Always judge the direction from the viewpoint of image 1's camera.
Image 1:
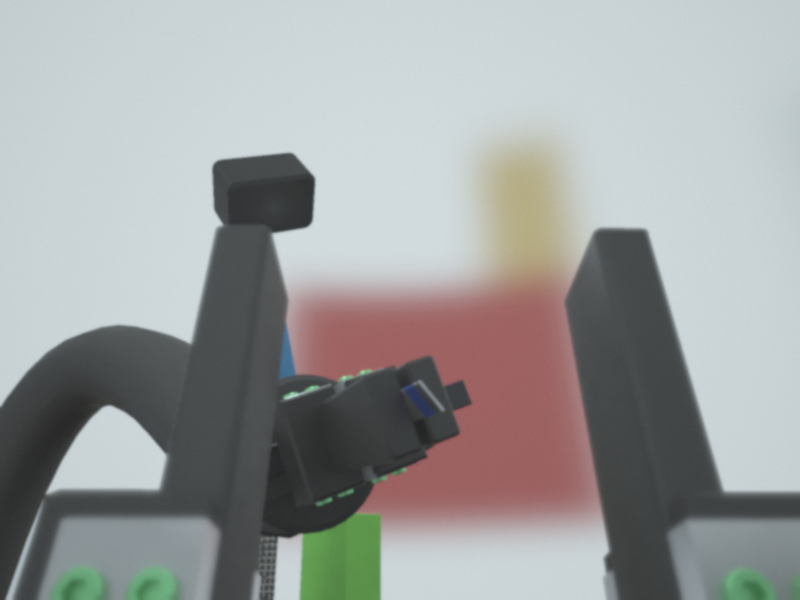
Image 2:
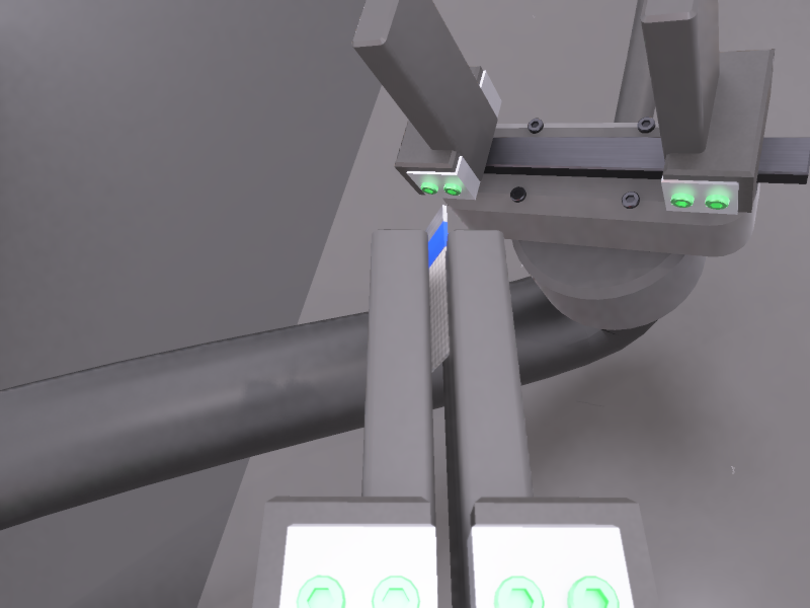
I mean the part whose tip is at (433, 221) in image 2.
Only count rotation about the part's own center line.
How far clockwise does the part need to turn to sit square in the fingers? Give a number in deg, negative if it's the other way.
+22
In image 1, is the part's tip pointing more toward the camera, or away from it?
toward
